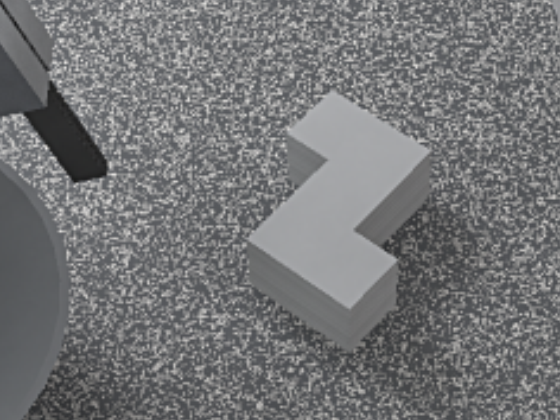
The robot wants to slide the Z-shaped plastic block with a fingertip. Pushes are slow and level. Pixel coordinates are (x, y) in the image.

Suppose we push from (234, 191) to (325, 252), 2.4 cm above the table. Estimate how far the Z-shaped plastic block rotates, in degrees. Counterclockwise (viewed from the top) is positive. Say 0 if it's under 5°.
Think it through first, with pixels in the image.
In the image, it goes mostly right.
The center of mass is at (340, 217). Projected to the push's height, it's at (340, 201).
The push's line passes below the center of mass.
Pushing right, below the center of mass, turns it counterclockwise.
Answer: 34
